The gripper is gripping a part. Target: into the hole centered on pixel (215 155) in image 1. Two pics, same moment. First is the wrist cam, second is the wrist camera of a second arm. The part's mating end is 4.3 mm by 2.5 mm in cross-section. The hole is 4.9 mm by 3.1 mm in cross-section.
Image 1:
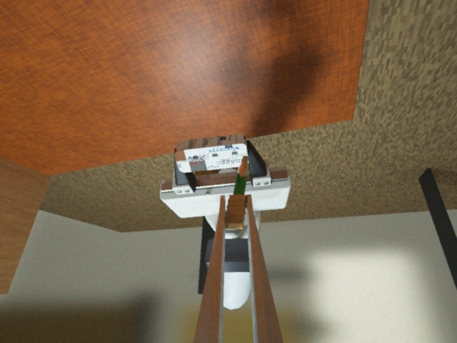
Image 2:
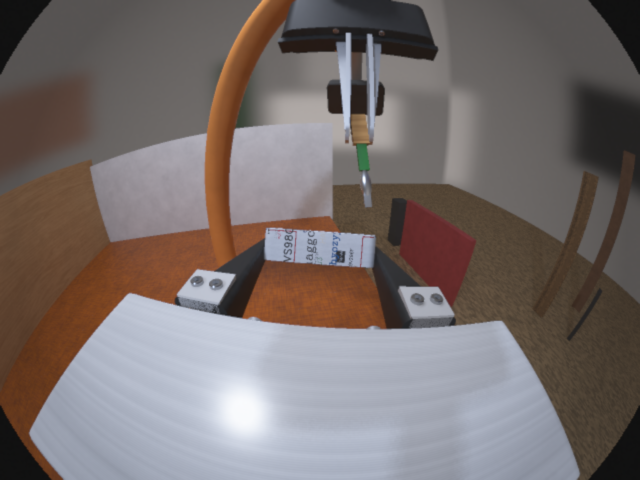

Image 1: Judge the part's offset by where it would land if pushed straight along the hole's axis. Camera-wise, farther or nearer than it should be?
Nearer

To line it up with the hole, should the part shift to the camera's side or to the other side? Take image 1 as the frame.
the other side

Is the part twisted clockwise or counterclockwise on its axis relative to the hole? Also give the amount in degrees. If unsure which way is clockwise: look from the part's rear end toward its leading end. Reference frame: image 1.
Hard to tell from this view: somewhere between 35 deg clockwise and 15 deg counterclockwise. I'd look again from closer, or from another side.

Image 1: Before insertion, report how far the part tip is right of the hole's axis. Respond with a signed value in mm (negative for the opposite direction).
22.4

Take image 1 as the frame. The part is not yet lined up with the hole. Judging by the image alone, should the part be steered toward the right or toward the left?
Toward the left

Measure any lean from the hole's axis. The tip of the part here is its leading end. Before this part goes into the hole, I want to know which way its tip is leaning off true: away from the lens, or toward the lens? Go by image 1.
Toward the lens

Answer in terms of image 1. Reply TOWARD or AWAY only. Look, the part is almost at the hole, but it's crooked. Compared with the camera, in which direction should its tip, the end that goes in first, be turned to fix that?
AWAY

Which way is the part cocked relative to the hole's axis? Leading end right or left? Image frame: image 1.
Right

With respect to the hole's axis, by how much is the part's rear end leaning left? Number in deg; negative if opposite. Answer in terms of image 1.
8
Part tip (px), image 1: (245, 157)
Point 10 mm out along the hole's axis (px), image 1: (214, 162)
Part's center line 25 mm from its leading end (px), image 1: (241, 181)
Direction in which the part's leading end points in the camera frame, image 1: [0.14, -0.65, 0.74]
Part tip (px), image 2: (368, 207)
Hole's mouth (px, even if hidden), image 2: (326, 232)
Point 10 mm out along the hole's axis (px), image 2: (327, 214)
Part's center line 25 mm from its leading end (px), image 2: (363, 166)
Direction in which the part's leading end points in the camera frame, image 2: [0.08, 0.99, 0.06]
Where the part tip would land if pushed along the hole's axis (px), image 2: (366, 236)
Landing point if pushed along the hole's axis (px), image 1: (244, 145)

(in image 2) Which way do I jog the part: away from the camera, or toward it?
toward

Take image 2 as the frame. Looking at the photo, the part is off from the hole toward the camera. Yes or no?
No

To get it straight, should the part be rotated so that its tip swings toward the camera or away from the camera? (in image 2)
Toward the camera

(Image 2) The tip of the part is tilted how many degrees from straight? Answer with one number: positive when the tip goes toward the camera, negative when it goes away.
-5°
